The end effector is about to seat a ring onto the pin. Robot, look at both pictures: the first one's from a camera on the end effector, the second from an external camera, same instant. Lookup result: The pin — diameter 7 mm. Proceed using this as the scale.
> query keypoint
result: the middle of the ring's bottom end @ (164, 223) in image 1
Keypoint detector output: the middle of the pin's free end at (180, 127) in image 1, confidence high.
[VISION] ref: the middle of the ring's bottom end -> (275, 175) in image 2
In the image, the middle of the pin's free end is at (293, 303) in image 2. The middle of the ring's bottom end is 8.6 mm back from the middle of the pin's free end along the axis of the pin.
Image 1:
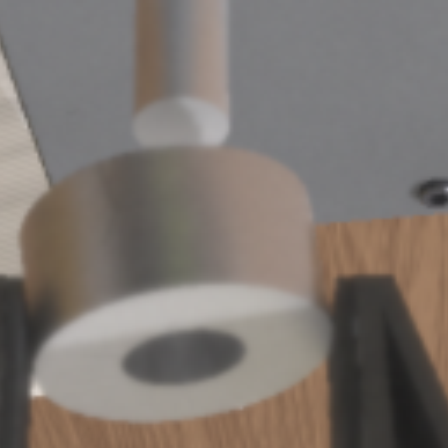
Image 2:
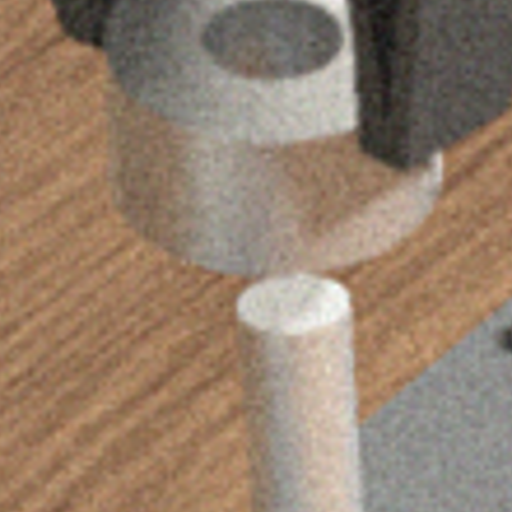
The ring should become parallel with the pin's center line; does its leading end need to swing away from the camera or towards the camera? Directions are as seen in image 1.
away

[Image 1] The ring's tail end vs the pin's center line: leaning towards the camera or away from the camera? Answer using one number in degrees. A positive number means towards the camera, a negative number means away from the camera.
-4

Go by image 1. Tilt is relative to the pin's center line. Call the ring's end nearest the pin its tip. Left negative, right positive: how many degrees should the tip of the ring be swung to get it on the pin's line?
8°

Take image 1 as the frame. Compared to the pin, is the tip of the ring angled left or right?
Left.
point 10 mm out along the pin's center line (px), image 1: (180, 242)
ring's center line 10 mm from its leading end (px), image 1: (182, 350)
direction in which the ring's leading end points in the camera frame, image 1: [-0.12, -0.90, 0.41]
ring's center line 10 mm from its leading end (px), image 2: (273, 45)
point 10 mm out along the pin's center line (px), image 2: (284, 163)
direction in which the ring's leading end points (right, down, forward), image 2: [-0.06, 0.81, 0.59]
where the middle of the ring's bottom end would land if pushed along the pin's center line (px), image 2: (282, 295)
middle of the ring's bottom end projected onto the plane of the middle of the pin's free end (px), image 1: (164, 125)

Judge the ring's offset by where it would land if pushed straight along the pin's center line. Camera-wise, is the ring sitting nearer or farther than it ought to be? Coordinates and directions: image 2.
farther

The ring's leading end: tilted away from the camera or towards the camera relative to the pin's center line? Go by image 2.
away

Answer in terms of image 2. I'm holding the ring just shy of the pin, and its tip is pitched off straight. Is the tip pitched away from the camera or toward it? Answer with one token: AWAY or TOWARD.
AWAY
